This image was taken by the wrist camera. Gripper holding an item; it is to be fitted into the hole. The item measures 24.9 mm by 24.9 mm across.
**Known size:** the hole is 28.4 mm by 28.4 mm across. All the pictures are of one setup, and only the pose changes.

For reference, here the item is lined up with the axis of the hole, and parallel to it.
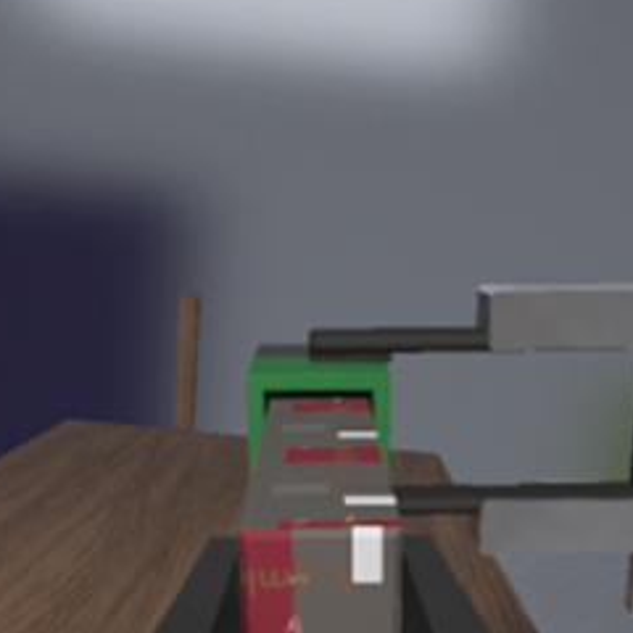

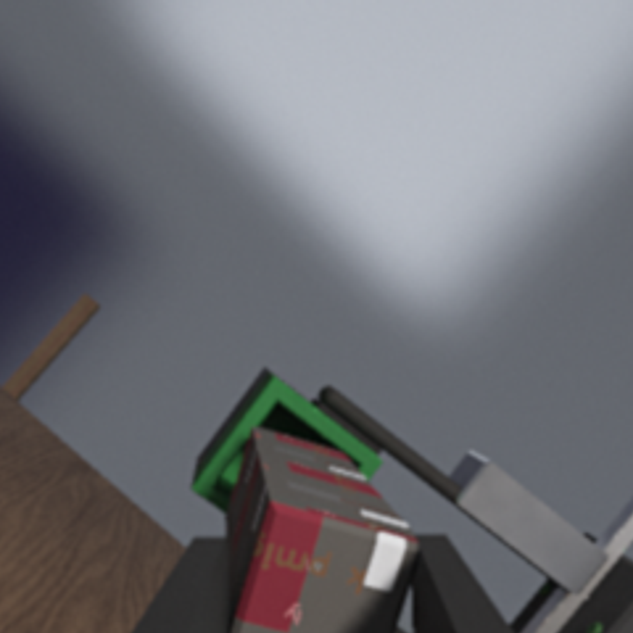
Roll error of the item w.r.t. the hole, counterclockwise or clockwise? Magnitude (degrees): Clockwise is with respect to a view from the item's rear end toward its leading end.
20° counterclockwise

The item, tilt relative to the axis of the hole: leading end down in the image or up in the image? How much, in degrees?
0°

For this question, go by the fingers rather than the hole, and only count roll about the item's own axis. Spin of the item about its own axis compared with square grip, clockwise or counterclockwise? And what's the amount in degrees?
18° clockwise
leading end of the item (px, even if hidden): (283, 484)
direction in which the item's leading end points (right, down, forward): [-0.10, -0.24, 0.96]
